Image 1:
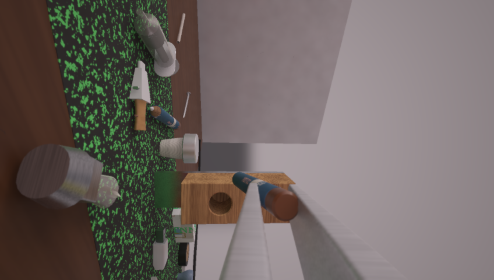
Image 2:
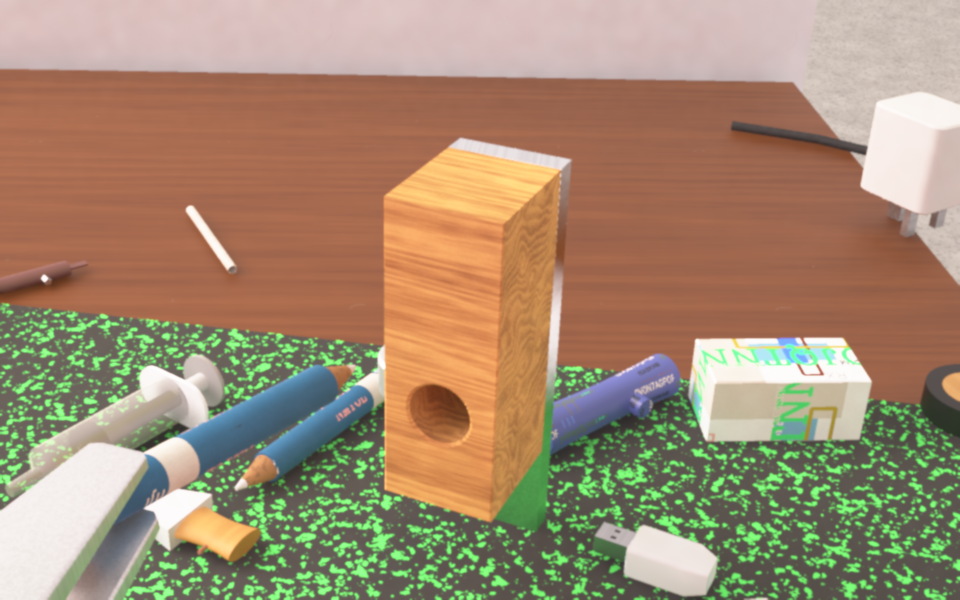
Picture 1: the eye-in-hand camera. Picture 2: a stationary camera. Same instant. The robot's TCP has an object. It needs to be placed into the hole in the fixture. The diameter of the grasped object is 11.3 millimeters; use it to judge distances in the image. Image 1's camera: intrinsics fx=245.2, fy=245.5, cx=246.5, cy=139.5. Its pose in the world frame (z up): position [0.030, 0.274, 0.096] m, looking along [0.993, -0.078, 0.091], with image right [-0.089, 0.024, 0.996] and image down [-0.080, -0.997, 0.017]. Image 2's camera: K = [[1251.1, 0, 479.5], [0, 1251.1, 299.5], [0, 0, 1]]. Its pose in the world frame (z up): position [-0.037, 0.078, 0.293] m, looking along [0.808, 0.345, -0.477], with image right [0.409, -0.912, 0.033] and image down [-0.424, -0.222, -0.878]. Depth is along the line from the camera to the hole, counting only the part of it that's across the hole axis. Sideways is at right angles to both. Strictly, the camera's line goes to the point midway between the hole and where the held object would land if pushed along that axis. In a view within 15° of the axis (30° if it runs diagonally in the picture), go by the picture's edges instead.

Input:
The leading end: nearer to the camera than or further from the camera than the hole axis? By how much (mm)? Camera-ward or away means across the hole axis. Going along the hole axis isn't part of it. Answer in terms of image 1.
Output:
nearer, 23.0 mm
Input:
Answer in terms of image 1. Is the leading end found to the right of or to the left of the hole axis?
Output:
right
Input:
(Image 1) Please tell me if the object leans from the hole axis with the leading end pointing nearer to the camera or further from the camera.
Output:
further
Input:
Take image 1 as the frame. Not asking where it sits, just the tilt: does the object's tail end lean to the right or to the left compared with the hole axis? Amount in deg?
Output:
right, 8 degrees
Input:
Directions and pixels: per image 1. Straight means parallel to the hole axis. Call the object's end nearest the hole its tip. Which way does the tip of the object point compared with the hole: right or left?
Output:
Left
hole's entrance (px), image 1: (220, 203)
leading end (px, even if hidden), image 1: (236, 177)
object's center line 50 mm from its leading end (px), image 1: (249, 185)
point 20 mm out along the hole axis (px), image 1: (219, 212)
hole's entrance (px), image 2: (438, 415)
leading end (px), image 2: (354, 366)
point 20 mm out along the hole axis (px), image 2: (406, 452)
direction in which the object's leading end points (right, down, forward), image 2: [0.52, -0.28, 0.81]
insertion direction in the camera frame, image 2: [0.41, -0.42, 0.81]
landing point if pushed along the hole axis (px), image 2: (364, 358)
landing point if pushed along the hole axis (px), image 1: (235, 175)
